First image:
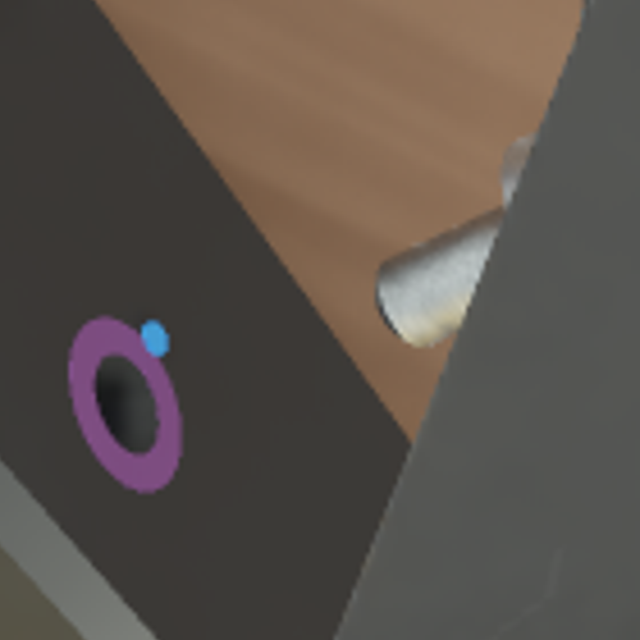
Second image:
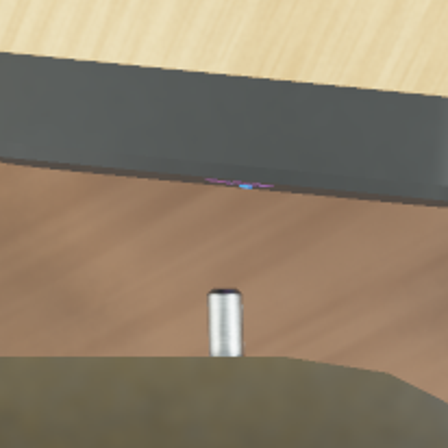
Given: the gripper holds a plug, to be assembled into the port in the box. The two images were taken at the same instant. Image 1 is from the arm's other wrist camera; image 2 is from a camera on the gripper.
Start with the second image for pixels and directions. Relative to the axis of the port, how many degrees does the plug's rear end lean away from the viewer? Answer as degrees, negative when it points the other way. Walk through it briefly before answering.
If it were straight, the plug would be seen about 94° from end-on
It's seen about 93° from end-on
Its rear end leans 94 - 93 = 1° toward the viewer, so its tip points away from the viewer
Final answer: -1
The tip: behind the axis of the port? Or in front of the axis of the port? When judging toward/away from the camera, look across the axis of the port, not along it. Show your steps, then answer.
The second image: tip at [224, 288], port at [240, 183]
The first image: tip at [394, 308], port at [126, 404]
Let g be the gap along the axis, d the offset away from the second image's camera, and s the offset to the right in the second image
s ≈ -1.4 mm
In the second image it looks 16.0 mm out along the axis: 1.0 g + 0.03 d = 16.0
In the first image it looks 15.3 mm out along the axis: 0.86 g + 0.47 d - 0.21 s = 15.3
Solving: g = 15.9 mm, d = 2.8 mm
Final answer: Behind
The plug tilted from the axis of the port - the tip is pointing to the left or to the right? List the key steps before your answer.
Tip at [224, 288]
10 mm back along its center line: [226, 353]
If it were straight, that would be at [220, 353]
The difference has a component of 6.0 px to the right
At about 6.48 px/mm, that's 6.0 / 6.48 = 0.9 mm
Its rear end leans asin(0.9 / 10) = 5° that way, so its tip points to the left
Final answer: Left
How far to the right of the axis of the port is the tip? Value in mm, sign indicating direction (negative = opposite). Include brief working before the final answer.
Tip at [224, 288], port at [240, 183]
Gap along the axis ≈ 15.9 mm
Pushed straight in, it lands at [231, 182]
Its miss has a component of 9.2 px to the left
Scale that way ≈ 6.77 px/mm
Offset = 9.2 / 6.77 = 1.4 mm
Final answer: -1.4
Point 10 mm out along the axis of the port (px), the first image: [279, 349]
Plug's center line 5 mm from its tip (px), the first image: [468, 274]
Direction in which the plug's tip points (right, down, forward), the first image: [-0.88, 0.39, 0.27]
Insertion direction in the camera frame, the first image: [-0.92, 0.33, 0.22]
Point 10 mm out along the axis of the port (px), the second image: [235, 251]
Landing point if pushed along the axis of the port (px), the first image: [156, 394]
